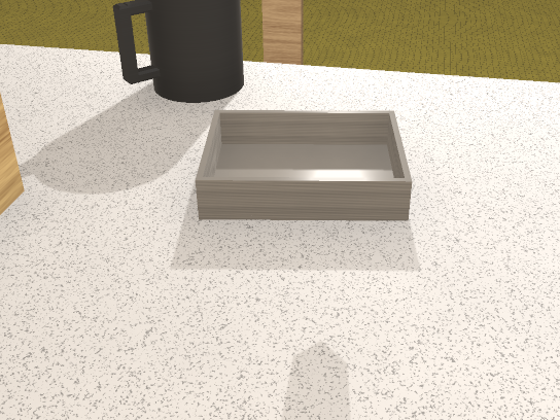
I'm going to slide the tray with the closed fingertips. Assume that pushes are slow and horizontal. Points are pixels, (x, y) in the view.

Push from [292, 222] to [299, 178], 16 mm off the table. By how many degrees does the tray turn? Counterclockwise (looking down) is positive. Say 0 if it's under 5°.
0
